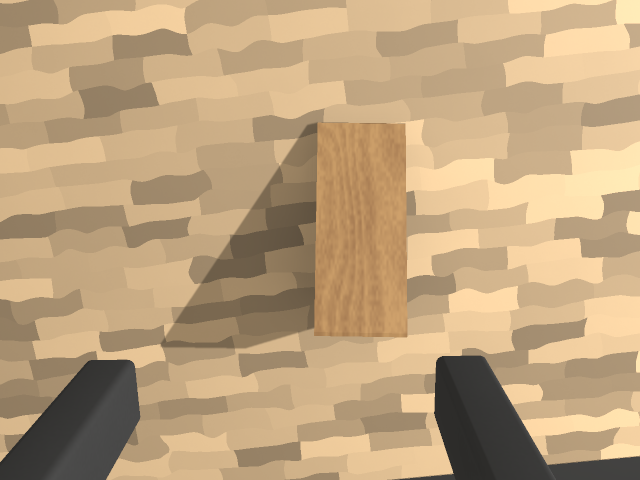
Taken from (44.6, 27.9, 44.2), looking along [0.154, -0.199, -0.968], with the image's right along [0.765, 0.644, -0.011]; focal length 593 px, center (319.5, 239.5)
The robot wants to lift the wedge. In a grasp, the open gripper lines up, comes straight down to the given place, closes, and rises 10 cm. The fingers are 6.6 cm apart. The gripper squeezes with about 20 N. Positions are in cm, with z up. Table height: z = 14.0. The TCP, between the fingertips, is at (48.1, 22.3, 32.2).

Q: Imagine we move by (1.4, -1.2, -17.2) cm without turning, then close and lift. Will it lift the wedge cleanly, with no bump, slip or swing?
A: No

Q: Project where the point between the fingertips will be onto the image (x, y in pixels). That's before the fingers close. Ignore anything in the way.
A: (315, 254)

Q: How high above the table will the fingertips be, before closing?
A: 1.0 cm

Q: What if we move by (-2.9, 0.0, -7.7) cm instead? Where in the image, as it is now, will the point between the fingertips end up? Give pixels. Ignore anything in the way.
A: (235, 225)

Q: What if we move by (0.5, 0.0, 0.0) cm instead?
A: (304, 400)

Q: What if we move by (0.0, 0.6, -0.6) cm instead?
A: (305, 354)
